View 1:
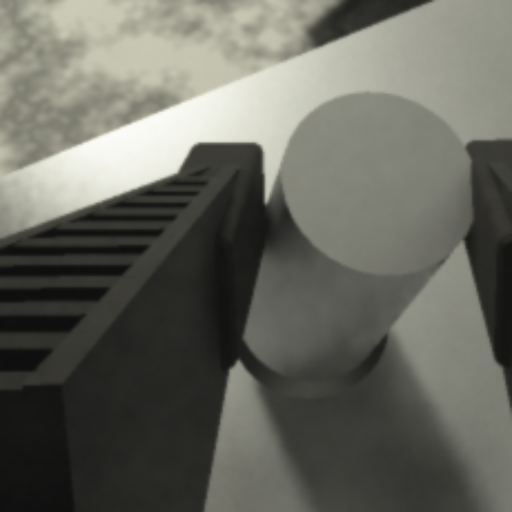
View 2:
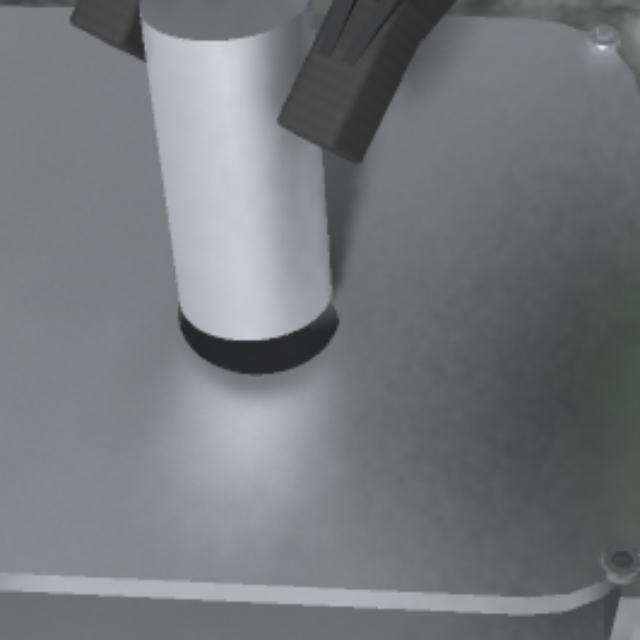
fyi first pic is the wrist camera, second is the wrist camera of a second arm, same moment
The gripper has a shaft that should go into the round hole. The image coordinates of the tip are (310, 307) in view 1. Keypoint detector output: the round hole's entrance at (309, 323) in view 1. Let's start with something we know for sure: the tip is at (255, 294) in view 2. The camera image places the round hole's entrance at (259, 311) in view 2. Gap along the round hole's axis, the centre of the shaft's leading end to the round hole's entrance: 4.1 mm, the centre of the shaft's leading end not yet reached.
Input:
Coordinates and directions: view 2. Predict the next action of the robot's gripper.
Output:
Tilt the shaft's tail end 3° to the right and 14° toward the viewer, pivoting on its tip. Then slide it straight in.
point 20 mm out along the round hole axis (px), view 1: (309, 256)
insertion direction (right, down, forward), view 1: [-0.03, 0.56, 0.83]
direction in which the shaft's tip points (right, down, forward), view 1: [-0.21, 0.40, 0.89]
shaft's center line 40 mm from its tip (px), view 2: (229, 42)
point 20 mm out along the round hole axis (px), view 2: (254, 216)
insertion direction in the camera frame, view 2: [0.04, 0.54, 0.84]
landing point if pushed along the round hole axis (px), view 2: (256, 313)
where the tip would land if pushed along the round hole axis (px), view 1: (310, 320)
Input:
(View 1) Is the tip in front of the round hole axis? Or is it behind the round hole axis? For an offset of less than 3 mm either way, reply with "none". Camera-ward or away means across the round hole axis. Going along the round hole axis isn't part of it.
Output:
none
